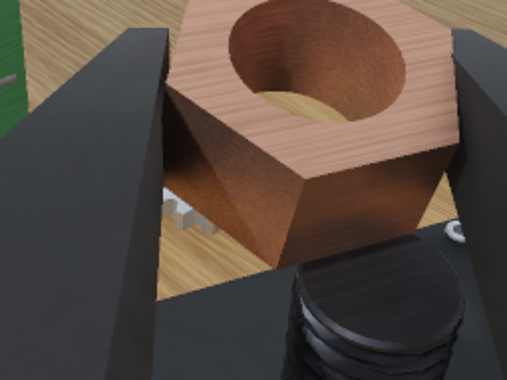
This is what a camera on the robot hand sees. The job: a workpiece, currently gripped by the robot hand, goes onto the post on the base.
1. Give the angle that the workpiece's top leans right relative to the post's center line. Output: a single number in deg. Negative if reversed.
7
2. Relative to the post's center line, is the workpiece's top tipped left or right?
Right
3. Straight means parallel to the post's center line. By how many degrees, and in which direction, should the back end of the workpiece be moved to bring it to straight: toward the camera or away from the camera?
10°, away from the camera
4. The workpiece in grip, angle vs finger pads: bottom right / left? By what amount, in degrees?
7° left
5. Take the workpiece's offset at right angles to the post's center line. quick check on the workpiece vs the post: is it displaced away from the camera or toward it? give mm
away from the camera, 14.0 mm
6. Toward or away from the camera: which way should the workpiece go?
Toward the camera
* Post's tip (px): (380, 278)
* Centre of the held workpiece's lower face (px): (289, 149)
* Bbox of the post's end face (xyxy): [302, 223, 460, 341]
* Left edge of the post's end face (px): (302, 263)
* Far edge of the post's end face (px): (384, 225)
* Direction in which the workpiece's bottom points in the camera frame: [-0.11, 0.72, 0.69]
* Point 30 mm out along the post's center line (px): (425, 61)
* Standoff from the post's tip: 5.3 mm
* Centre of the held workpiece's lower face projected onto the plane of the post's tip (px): (285, 181)
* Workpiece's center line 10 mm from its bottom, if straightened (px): (296, 85)
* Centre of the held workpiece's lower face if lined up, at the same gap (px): (387, 245)
